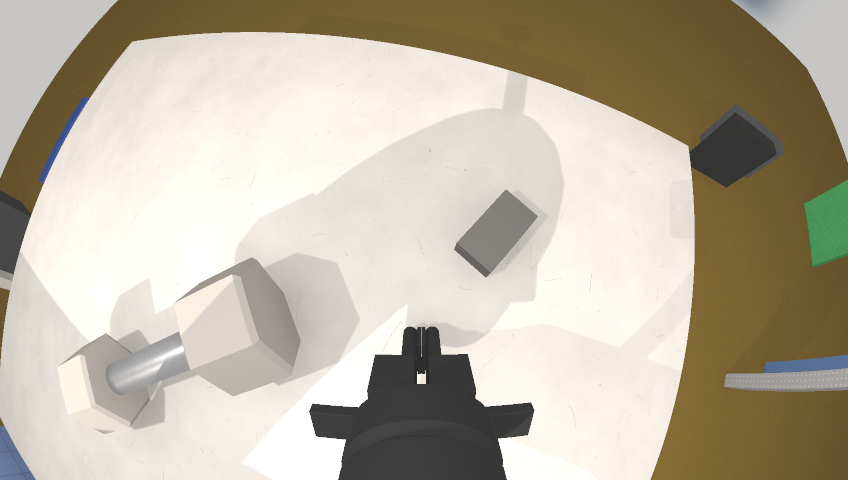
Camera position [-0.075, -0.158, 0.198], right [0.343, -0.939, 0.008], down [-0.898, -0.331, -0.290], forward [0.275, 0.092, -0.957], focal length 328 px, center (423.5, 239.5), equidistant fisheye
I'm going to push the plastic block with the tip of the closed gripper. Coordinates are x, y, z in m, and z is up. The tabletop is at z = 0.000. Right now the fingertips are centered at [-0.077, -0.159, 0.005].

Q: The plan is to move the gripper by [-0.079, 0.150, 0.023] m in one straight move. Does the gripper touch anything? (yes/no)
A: yes
